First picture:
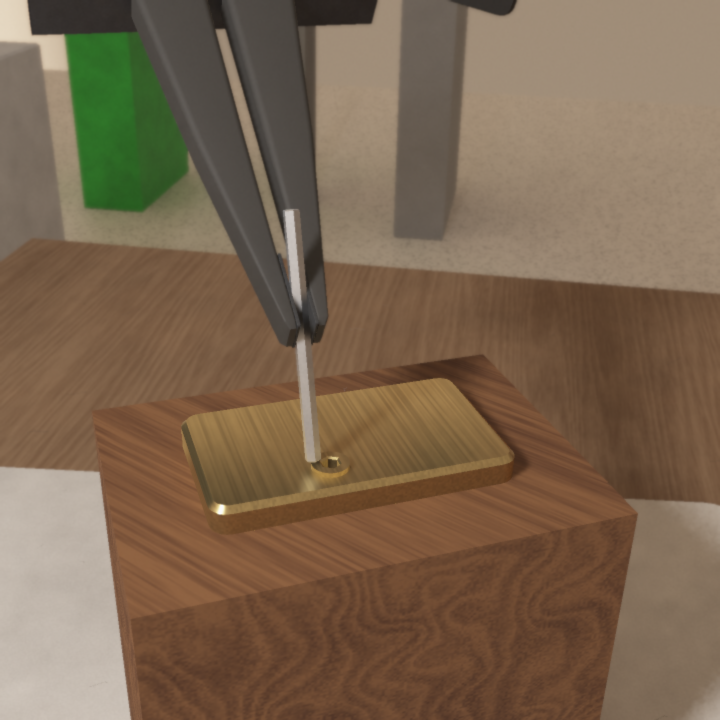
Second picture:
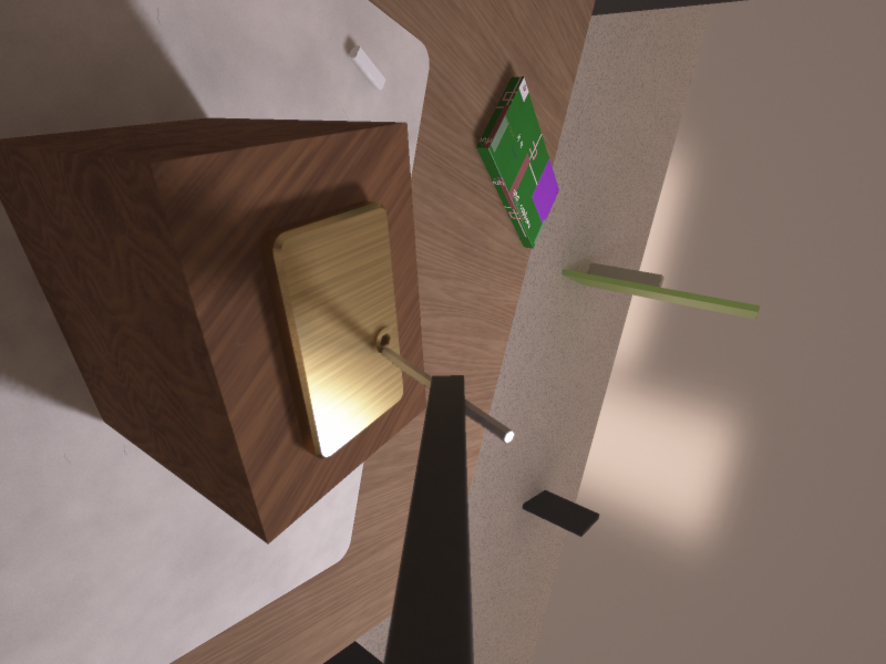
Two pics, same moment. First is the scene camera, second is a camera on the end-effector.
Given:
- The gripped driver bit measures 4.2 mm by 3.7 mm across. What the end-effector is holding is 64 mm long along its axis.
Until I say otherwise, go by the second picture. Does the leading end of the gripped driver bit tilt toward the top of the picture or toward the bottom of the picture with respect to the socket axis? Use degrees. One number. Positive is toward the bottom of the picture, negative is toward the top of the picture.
-10
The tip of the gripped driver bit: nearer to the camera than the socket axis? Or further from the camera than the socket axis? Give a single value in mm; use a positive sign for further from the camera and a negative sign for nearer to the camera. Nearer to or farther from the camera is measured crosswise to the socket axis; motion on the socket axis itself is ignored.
1.6
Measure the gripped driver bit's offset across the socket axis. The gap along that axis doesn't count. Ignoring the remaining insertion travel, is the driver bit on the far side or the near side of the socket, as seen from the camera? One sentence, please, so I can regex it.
It is on the far side.
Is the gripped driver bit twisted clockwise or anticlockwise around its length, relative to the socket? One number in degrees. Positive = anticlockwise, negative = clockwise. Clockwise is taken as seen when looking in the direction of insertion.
0
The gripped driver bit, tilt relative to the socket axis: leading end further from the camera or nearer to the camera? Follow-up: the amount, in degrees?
12° further
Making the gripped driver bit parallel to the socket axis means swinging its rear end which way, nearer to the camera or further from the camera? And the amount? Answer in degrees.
12° further
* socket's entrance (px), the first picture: (330, 462)
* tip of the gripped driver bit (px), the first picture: (313, 460)
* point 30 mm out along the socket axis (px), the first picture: (331, 358)
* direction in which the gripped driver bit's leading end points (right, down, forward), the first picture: [0.07, 0.97, 0.22]
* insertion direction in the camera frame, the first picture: [-0.02, 0.89, 0.46]
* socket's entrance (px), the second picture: (385, 340)
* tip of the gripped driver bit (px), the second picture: (385, 352)
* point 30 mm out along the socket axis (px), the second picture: (451, 362)
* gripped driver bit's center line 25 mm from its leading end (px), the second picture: (426, 380)
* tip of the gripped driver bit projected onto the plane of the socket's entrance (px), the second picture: (384, 351)
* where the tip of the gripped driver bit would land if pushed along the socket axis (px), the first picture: (313, 462)
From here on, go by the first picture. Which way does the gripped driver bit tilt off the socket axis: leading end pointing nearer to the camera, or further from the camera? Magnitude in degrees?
15° nearer
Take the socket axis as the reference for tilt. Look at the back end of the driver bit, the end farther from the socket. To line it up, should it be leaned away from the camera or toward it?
Toward it
